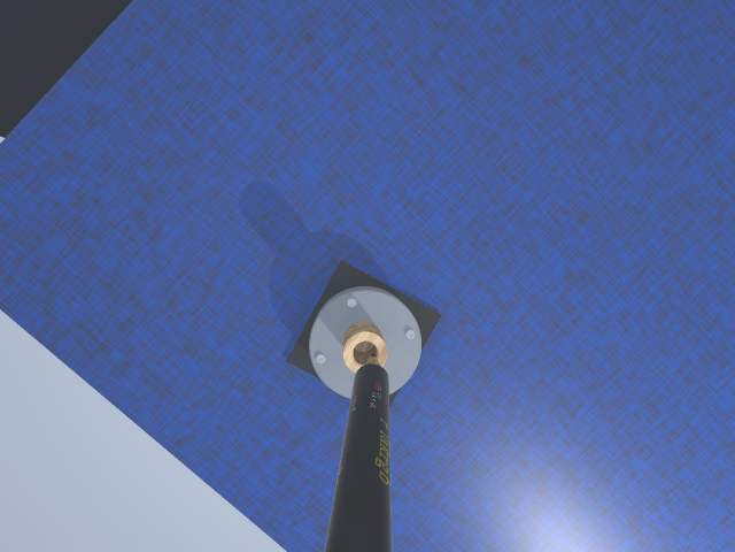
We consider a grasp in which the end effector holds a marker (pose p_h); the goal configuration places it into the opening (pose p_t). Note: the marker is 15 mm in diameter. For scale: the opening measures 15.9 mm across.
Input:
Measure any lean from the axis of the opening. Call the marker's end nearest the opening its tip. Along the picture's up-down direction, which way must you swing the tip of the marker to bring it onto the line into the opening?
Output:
Downward
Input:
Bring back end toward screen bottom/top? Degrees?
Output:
Toward screen top, 6.6°
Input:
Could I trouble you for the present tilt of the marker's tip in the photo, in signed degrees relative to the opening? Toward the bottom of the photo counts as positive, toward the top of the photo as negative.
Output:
-6.6°
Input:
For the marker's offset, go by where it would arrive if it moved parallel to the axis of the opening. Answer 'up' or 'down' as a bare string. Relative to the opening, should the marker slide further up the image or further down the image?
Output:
down
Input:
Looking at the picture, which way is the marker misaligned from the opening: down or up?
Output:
Up
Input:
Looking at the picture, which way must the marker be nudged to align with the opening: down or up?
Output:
Down
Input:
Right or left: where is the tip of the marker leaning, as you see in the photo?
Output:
right
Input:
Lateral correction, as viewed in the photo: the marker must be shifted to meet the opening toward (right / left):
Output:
Left
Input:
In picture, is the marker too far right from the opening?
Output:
Yes
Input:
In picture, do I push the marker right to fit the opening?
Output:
No
